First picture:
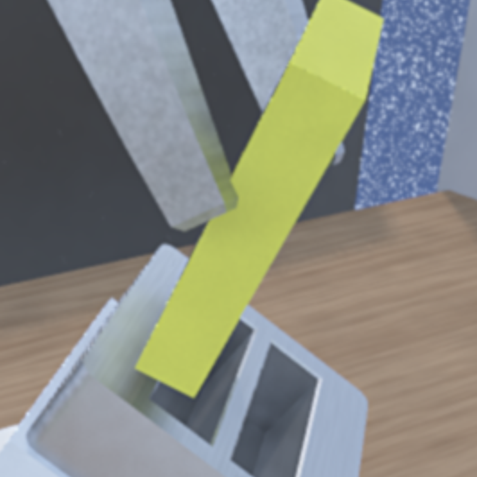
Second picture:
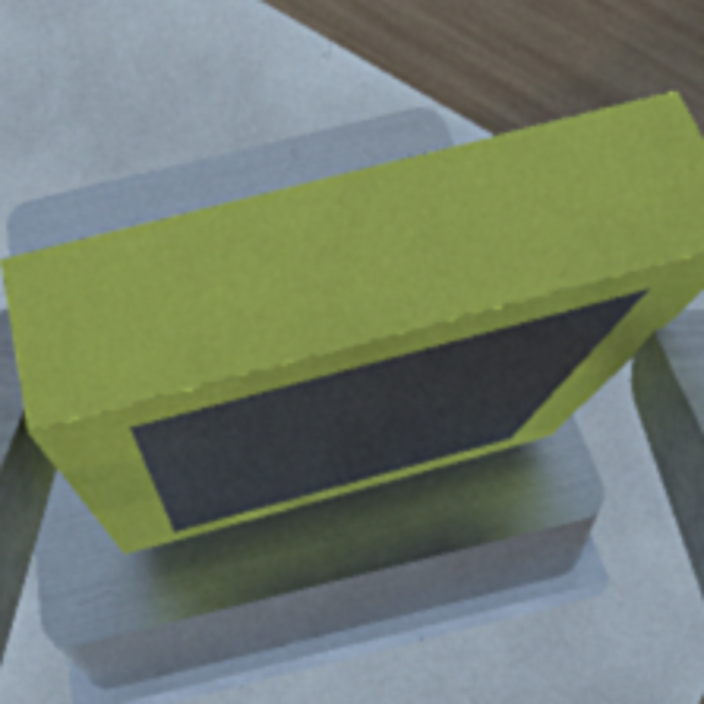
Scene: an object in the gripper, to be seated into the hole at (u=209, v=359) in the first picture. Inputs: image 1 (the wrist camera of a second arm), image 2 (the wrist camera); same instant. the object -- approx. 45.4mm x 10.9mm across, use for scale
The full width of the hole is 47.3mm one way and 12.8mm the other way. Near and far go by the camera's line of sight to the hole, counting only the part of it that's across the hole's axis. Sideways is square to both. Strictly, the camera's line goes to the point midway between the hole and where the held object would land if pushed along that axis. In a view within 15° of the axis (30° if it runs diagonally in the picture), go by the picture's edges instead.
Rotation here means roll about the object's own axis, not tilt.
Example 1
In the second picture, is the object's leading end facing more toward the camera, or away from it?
Away
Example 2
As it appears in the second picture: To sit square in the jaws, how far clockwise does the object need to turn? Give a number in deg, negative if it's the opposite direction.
16.5
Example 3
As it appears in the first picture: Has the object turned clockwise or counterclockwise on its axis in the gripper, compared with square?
Counterclockwise
